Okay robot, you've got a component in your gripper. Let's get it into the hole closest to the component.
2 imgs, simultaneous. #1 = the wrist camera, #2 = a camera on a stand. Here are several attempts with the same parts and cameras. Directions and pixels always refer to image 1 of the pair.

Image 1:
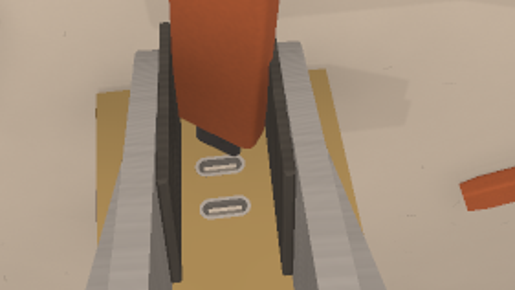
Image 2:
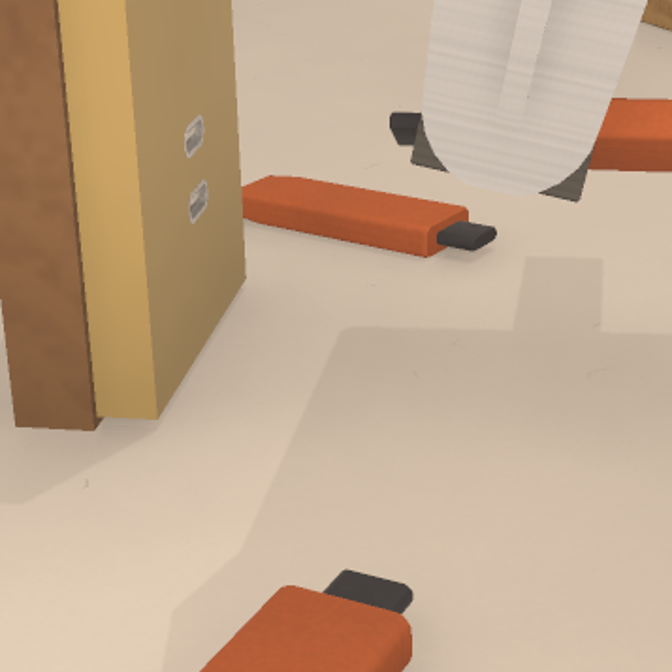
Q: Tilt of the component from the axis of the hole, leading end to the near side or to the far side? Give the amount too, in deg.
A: 0°

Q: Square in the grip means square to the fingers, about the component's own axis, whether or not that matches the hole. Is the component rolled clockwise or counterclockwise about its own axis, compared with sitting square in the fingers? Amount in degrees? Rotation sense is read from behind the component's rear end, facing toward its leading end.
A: 32° clockwise

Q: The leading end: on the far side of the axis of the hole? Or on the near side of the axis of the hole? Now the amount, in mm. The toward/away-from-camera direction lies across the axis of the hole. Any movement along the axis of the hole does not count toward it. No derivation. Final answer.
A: 1.3 mm to the near side

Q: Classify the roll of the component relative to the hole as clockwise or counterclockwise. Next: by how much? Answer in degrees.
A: 35° clockwise

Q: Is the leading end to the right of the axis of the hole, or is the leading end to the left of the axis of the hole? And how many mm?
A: 0.3 mm left

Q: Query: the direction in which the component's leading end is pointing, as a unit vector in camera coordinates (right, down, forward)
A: [-0.03, 0.60, 0.80]

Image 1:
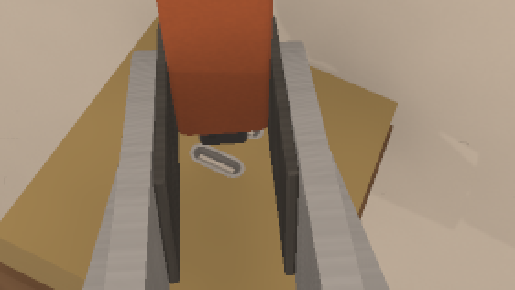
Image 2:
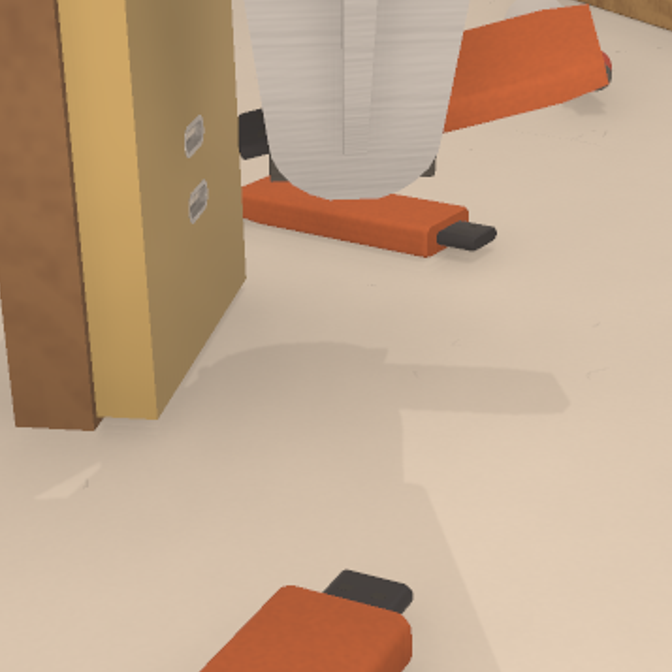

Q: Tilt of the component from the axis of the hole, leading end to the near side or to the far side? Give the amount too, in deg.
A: 13° to the far side

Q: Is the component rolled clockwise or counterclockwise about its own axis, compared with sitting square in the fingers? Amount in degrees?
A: 0°

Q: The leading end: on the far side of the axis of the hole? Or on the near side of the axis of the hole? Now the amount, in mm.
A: 0.0 mm

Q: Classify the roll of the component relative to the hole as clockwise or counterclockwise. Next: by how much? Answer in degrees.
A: 28° counterclockwise

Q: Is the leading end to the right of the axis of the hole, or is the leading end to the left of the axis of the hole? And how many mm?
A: 0.2 mm right

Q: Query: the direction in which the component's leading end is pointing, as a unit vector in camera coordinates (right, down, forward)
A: [0.02, 0.54, 0.84]
